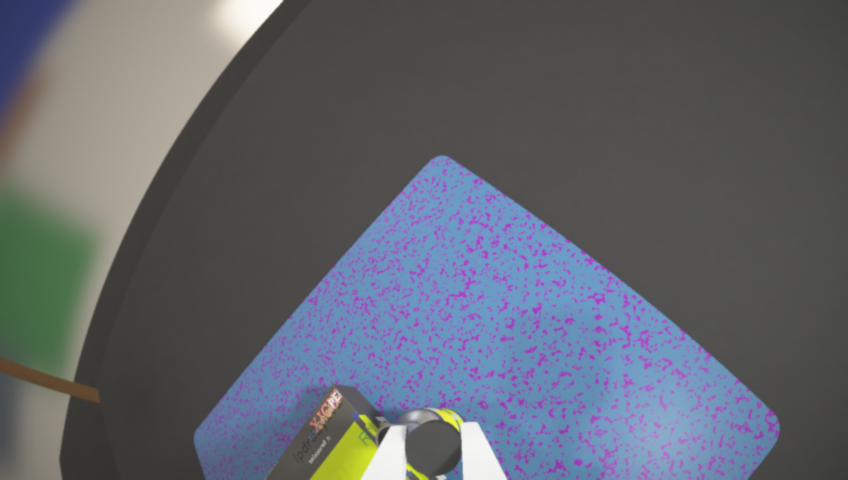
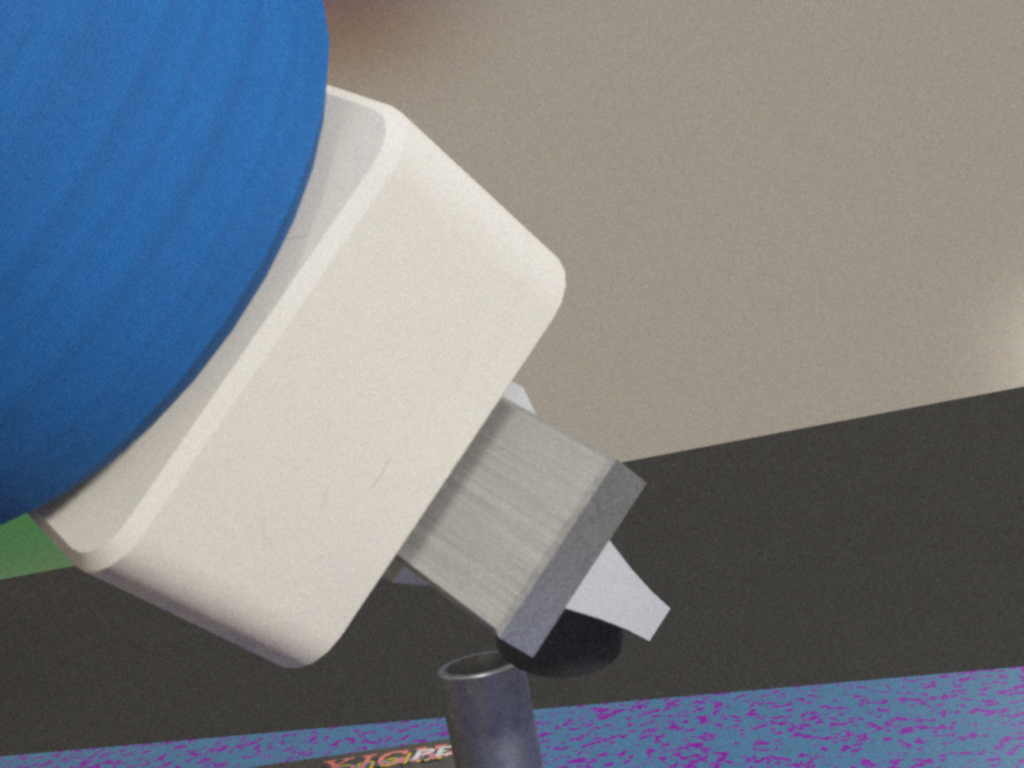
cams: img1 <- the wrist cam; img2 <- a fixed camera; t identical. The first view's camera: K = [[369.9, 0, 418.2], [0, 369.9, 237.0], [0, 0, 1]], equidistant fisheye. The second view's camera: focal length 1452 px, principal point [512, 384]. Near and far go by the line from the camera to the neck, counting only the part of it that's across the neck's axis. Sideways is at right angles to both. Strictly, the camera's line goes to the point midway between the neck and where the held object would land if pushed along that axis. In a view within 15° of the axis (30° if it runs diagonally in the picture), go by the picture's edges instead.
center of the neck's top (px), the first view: [389, 439]
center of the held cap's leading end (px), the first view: [436, 443]
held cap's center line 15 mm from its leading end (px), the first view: [433, 449]
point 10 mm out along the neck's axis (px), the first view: [374, 440]
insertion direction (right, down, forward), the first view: [0.48, 0.41, 0.78]
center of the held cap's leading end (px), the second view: [559, 641]
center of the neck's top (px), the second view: [479, 663]
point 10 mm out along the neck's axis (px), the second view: [467, 600]
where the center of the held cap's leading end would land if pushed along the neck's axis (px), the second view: [567, 684]
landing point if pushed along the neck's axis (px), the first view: [444, 442]

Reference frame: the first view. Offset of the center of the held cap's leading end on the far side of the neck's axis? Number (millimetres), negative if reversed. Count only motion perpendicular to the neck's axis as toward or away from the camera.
-24

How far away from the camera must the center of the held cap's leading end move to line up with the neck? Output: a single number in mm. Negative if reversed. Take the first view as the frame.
+24

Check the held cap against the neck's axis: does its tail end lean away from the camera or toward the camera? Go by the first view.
toward

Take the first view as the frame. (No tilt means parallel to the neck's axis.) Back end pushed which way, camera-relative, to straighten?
Away from the camera.

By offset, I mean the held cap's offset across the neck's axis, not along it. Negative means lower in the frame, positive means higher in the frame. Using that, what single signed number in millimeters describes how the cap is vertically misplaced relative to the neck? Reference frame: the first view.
-4 mm

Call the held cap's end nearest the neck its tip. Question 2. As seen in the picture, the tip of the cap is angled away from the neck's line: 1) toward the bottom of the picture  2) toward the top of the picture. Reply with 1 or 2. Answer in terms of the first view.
2

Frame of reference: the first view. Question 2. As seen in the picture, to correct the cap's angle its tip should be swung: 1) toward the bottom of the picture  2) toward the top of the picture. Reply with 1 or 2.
1

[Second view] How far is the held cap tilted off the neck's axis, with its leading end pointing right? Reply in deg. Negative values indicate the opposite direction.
-9
